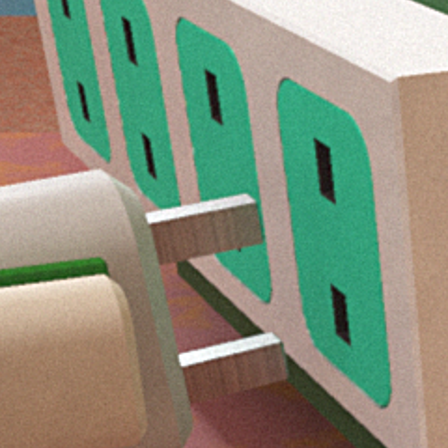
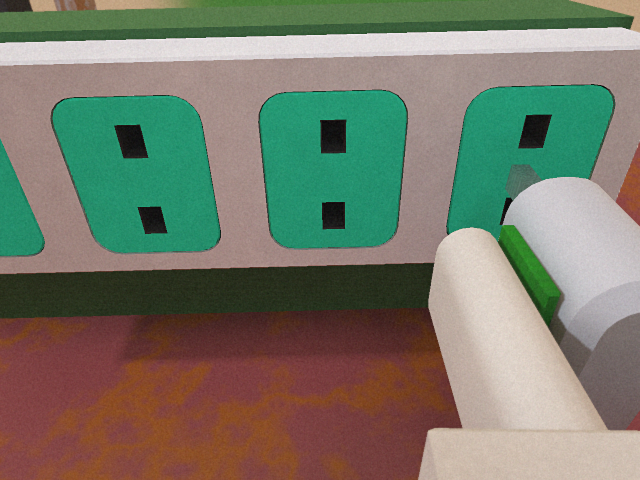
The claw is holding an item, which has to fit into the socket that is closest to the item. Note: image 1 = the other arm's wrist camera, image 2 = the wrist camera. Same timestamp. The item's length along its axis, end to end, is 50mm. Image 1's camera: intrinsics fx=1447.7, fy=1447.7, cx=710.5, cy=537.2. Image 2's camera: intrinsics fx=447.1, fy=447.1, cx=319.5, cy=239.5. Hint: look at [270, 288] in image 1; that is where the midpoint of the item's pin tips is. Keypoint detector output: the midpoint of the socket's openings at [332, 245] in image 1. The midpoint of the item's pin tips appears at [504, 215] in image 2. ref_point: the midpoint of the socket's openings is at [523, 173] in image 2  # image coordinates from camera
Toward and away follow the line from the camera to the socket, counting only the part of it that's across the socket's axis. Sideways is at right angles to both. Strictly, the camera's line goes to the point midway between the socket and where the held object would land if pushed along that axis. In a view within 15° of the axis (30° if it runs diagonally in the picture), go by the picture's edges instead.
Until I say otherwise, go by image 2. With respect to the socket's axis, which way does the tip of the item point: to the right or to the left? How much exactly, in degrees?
2 degrees right
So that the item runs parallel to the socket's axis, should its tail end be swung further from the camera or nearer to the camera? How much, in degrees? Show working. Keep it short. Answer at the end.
If it were straight, the item would be seen about 38° from end-on
It's seen about 40° from end-on
Its tail end leans 40 - 38 = 2° further from the camera, so its tip points nearer to the camera
Answer: 2 degrees nearer
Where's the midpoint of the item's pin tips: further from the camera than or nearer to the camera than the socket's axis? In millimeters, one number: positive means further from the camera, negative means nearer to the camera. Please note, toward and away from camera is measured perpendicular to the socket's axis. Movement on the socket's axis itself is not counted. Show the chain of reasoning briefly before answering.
Image 2: tip at [504, 215], socket at [523, 173]
Image 1: tip at [270, 288], socket at [332, 245]
Let g be the gap along the axis, d the offset away from image 2's camera, and s the offset to the right in image 2
s ≈ -9.4 mm
In image 2 it looks 5.2 mm out along the axis: 0.58 g + 0.81 d + 0.05 s = 5.2
In image 1 it looks 10.4 mm out along the axis: 0.95 g - 0.12 d - 0.3 s = 10.4
Solving: g = 8.1 mm, d = 1.2 mm
Answer: +1.2
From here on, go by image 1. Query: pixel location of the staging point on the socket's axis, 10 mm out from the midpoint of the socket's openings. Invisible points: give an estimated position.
[266, 256]
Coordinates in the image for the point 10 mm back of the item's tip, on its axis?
[204, 303]
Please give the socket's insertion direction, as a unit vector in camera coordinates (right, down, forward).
[0.82, -0.27, 0.50]
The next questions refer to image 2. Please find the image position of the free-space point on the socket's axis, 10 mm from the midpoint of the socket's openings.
[540, 192]
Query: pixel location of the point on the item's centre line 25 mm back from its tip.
[545, 283]
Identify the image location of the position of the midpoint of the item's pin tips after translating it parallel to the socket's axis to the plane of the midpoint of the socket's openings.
[493, 199]
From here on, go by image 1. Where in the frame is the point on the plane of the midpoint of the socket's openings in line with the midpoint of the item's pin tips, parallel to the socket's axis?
[322, 278]
